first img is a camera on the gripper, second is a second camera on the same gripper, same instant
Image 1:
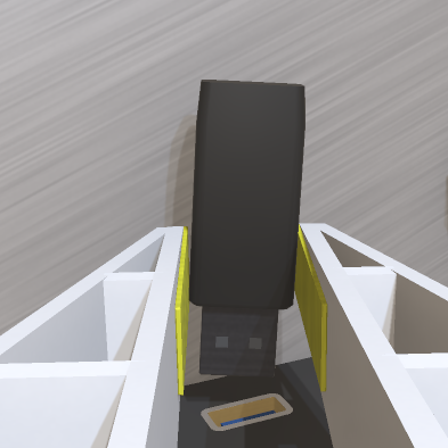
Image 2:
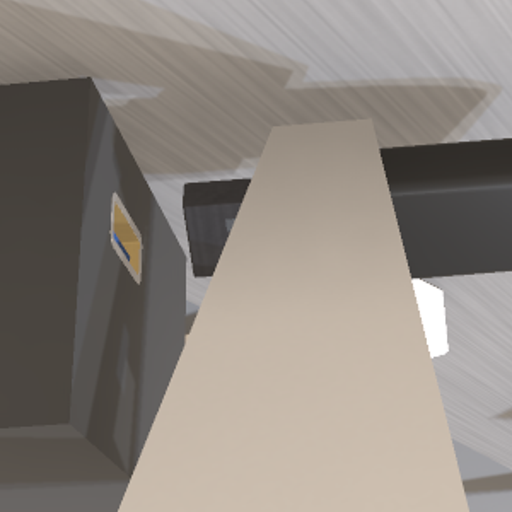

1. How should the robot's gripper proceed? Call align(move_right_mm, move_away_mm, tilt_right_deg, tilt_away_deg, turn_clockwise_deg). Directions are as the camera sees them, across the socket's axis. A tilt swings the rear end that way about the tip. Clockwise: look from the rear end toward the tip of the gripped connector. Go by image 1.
align(1.6, 1.2, -4, -5, -22)
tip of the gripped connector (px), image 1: [236, 370]
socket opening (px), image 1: [247, 411]
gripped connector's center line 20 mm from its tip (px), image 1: [242, 251]
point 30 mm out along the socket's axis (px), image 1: [244, 239]
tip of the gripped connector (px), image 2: [188, 231]
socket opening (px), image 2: [126, 239]
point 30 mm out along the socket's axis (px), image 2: [368, 220]
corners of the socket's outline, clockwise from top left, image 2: [114, 200], [139, 241], [138, 276], [112, 237]
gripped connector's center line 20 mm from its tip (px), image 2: [352, 218]
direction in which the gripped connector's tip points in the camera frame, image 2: [-1.00, 0.08, -0.04]
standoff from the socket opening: 8 mm
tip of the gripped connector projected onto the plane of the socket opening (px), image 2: [122, 236]
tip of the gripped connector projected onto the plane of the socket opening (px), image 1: [237, 415]

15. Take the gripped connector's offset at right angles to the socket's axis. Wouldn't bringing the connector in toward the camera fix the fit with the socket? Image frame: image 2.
No
